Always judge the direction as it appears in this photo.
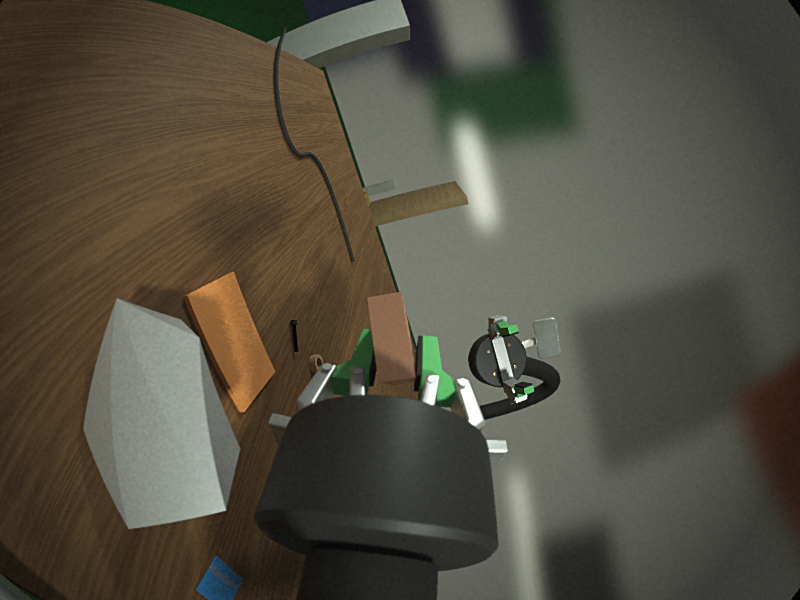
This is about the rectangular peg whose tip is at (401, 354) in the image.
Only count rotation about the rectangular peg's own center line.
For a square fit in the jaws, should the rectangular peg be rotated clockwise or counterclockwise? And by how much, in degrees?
15° clockwise
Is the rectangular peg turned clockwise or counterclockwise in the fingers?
counterclockwise
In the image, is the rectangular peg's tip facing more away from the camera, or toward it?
away
